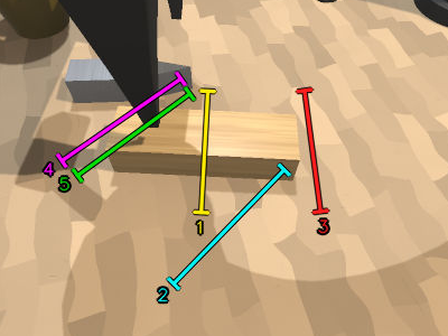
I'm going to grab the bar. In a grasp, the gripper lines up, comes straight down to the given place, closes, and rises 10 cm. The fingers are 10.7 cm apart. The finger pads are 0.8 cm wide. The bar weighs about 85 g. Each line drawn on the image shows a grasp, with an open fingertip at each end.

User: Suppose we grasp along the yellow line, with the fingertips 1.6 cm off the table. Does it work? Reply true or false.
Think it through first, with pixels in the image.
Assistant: Open fingertips: (201, 212) and (207, 91)
Way in: clear.
The fingers overlap it by 1.2 cm from their tips.
Width at the pads: 3.9 cm
Once gripped, the pads press on it head-on.
Weight: about 85 g
Center of mass: (205, 143), 0.1 cm horizontally from the middle of where it's gripped
The pads can hold that.
Answer: true
